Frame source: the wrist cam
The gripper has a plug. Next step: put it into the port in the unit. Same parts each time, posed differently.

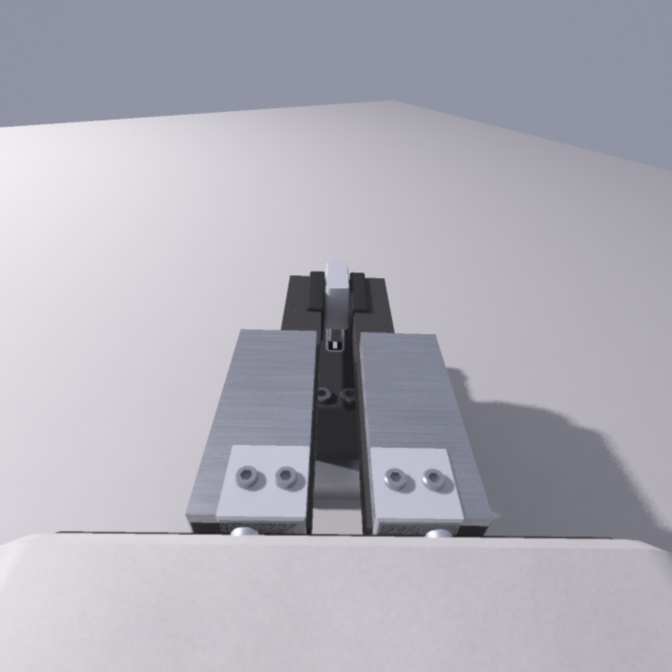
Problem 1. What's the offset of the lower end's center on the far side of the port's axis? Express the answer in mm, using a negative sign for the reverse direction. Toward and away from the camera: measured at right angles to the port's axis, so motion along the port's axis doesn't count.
0.0

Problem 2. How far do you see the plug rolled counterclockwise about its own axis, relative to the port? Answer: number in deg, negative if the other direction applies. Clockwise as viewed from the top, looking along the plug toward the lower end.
0

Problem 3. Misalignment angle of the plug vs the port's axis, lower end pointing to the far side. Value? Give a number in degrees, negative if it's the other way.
0

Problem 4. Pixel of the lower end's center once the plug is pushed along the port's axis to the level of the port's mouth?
(335, 332)

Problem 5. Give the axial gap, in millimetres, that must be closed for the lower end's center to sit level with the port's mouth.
4.2 mm

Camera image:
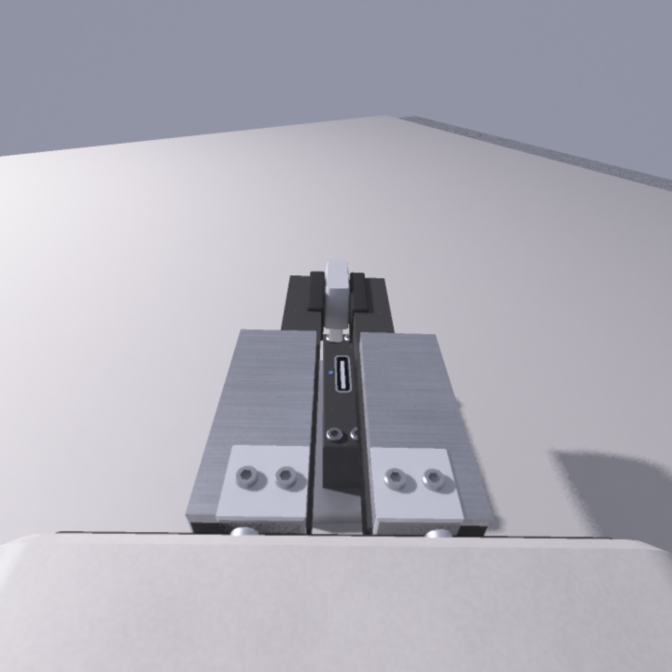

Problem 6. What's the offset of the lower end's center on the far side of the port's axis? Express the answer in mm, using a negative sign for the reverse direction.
-6.0

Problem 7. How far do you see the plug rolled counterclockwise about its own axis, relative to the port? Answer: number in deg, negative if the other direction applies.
-1

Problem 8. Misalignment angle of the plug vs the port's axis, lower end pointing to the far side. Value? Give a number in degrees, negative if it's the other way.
0

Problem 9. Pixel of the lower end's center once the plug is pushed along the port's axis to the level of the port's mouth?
(333, 381)

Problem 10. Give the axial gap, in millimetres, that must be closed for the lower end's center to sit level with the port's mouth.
33.8 mm

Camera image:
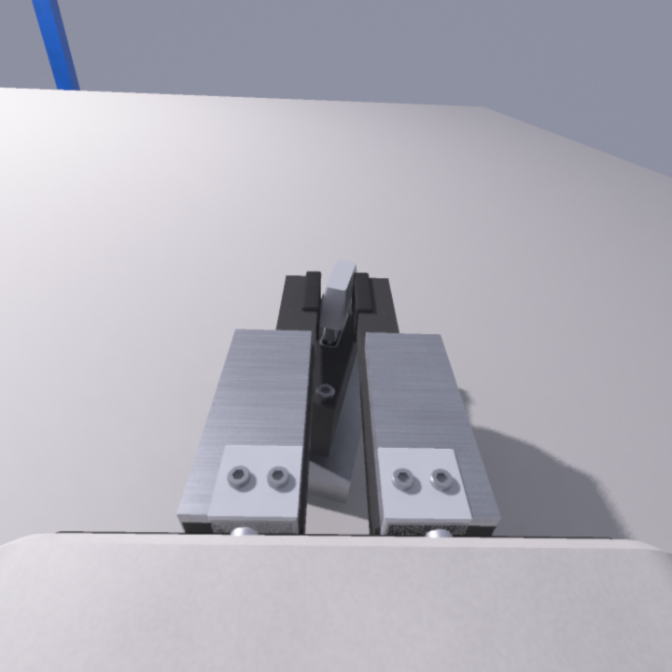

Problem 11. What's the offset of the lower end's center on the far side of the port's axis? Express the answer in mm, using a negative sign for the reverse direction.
+0.2

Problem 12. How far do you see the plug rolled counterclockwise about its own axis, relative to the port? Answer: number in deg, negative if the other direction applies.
0

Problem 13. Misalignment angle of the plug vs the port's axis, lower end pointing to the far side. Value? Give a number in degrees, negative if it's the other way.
0

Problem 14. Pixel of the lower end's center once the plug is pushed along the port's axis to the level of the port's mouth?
(334, 327)

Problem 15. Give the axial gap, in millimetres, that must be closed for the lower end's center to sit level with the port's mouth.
1.9 mm
